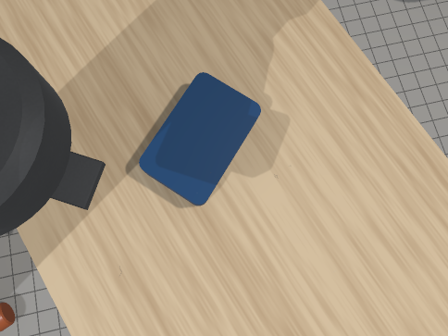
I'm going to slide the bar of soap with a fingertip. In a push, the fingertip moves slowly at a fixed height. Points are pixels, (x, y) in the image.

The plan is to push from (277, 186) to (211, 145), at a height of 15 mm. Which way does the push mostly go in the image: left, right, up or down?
left

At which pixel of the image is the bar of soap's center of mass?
(201, 139)

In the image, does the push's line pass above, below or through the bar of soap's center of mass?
Through it

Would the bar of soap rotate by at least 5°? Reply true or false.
false
